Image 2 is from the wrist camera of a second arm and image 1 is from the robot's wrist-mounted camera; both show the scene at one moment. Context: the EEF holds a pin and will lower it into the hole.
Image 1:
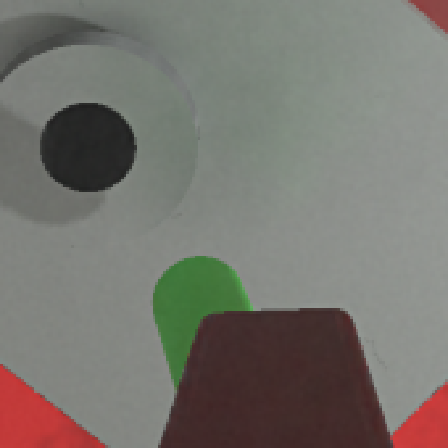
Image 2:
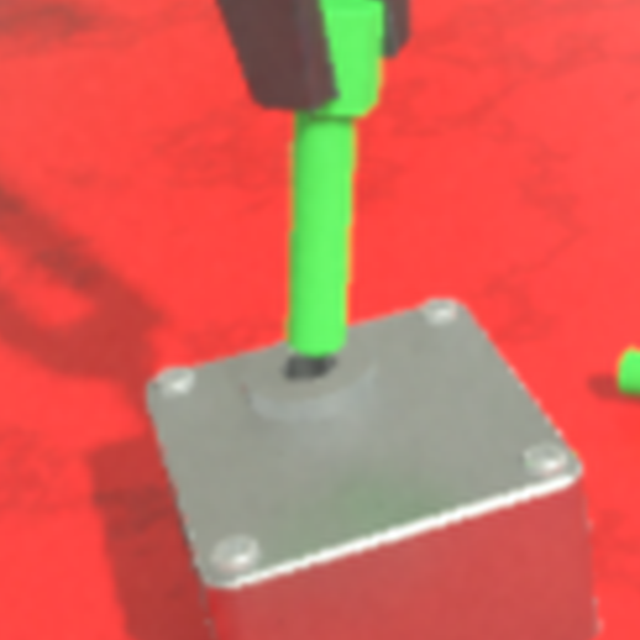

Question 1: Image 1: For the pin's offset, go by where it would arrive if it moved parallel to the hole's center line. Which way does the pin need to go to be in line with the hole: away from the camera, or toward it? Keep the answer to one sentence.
It needs to go toward the camera.

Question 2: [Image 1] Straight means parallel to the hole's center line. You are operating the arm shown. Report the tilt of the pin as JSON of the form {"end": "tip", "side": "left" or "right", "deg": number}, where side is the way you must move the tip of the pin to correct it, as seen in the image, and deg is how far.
{"end": "tip", "side": "right", "deg": 6}

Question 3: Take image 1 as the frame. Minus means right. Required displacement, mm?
12.2 mm

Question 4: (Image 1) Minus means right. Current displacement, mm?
-12.2 mm
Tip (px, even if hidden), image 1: (197, 299)
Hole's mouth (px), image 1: (87, 147)
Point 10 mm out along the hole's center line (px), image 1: (81, 190)
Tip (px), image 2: (315, 344)
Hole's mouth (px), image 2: (308, 365)
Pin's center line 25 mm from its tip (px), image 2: (321, 196)
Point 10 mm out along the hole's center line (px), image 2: (297, 314)
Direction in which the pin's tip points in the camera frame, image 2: [-0.11, 0.91, 0.41]
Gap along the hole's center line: 12.2 mm
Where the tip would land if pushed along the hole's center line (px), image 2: (328, 409)
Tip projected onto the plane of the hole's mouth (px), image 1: (199, 242)
